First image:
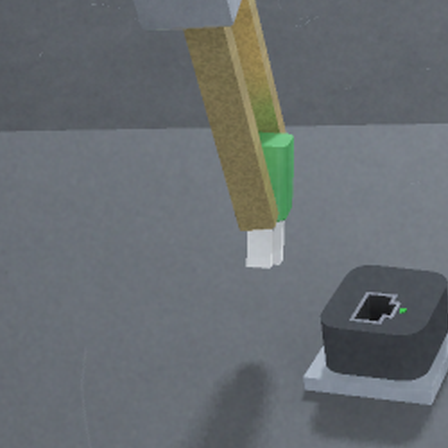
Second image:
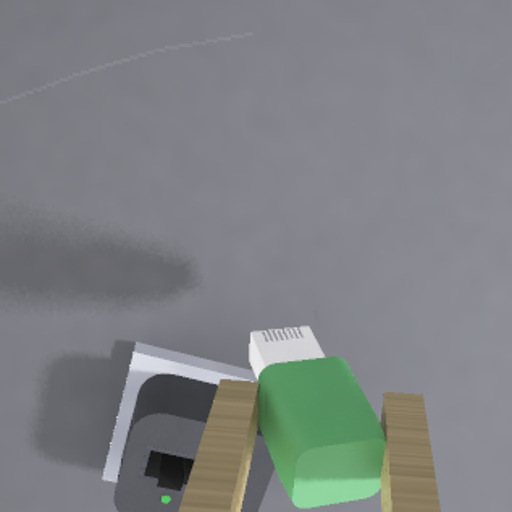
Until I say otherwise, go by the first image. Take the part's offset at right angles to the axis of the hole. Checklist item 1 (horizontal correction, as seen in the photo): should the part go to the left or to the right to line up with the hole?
Right
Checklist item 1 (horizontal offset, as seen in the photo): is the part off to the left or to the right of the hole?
Left
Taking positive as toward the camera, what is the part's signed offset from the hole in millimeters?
-26.8 mm
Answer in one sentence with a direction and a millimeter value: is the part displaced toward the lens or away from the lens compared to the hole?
It is displaced 26.8 mm away from the lens.
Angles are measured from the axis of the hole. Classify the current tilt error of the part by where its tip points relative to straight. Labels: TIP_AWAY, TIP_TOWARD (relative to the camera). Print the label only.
TIP_TOWARD
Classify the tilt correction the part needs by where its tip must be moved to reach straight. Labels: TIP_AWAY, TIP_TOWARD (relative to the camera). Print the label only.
TIP_AWAY
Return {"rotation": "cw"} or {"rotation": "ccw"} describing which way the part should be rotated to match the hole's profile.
{"rotation": "cw"}
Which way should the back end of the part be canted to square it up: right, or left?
It should be canted left.
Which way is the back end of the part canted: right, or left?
It's canted right.
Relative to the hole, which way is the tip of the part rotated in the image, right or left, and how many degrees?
Left, 9 degrees
